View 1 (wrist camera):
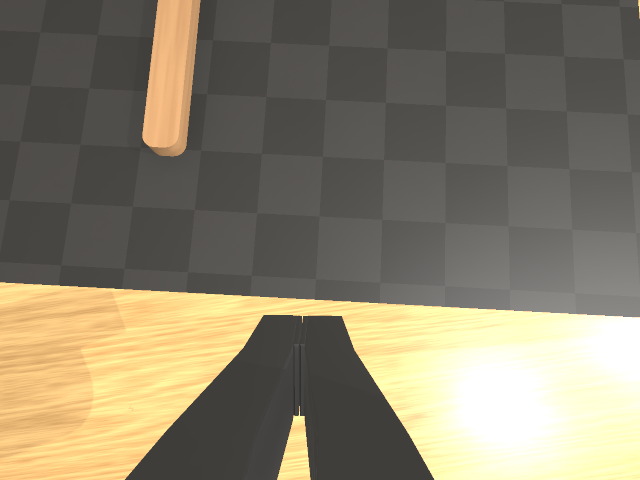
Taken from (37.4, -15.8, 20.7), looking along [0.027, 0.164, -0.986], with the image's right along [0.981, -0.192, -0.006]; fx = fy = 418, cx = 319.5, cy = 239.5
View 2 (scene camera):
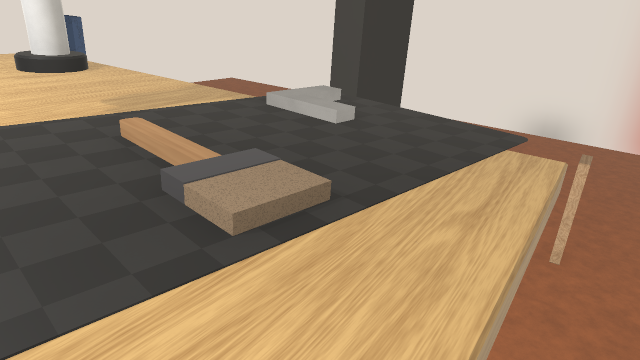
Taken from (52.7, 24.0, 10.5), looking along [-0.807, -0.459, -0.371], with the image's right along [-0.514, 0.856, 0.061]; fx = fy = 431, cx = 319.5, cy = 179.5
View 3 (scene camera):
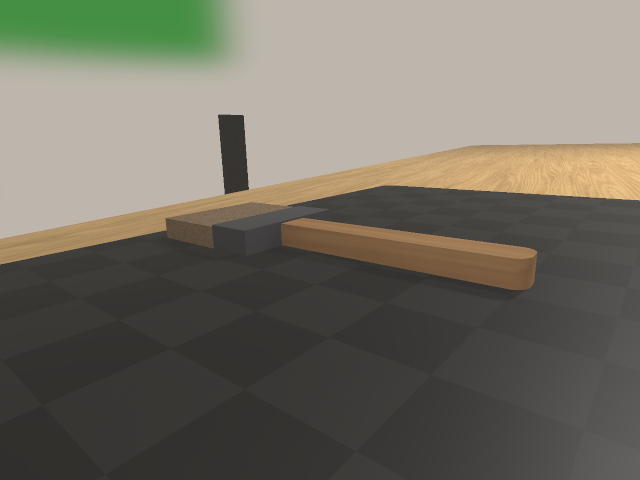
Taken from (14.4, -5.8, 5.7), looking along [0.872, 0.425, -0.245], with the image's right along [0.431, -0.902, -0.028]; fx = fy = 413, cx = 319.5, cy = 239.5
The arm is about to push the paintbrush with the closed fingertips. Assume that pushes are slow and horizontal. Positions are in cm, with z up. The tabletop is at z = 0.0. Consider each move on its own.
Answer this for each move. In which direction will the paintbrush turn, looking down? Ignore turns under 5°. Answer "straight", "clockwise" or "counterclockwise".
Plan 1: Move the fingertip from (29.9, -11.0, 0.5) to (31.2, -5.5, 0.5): straight
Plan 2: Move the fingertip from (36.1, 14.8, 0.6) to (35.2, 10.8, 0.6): straight
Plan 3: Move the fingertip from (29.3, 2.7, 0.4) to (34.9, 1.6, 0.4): counterclockwise
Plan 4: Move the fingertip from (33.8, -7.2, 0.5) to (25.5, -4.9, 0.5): clockwise
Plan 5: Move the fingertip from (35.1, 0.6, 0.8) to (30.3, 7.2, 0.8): clockwise
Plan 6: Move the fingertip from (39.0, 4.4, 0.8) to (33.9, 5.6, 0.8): straight
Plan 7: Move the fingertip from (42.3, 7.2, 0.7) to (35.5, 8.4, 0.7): counterclockwise
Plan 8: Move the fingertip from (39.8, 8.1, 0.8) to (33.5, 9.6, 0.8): counterclockwise
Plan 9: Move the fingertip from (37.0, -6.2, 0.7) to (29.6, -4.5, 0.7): clockwise
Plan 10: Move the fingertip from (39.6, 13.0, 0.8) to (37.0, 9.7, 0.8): straight
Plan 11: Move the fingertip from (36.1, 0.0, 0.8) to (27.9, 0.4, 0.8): clockwise
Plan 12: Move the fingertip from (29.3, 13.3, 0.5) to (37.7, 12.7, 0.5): clockwise
